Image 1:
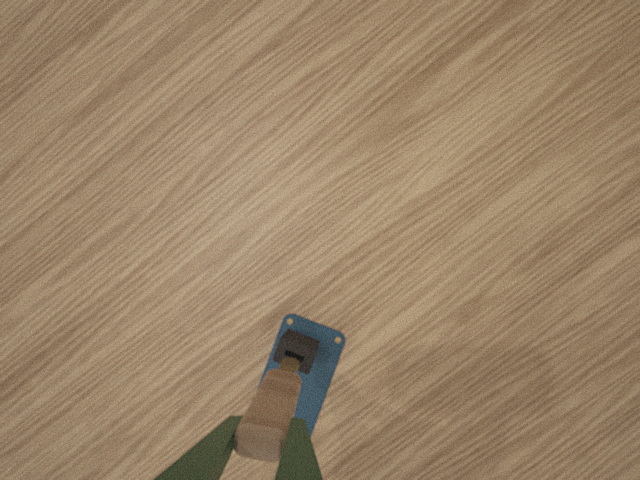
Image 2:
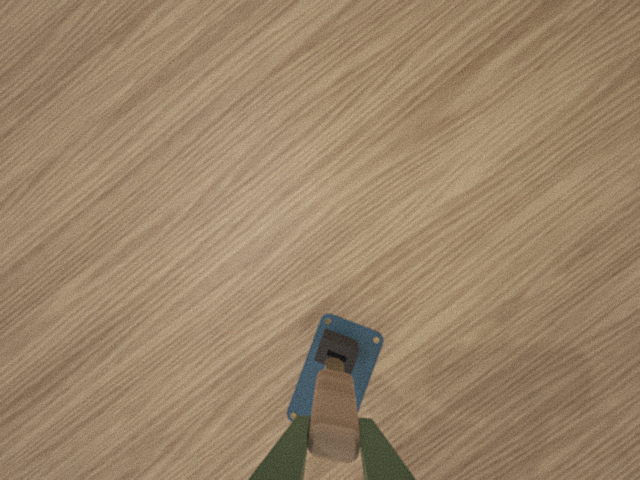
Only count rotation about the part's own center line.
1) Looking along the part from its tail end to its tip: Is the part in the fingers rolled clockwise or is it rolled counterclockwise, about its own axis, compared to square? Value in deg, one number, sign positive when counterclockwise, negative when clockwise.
-9.4
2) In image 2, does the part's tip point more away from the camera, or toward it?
Away
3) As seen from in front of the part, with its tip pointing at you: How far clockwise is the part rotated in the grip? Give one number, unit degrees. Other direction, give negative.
-9.4
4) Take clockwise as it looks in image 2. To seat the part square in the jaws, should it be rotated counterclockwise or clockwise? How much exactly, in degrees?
9.4 degrees counterclockwise
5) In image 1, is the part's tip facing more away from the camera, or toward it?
Away
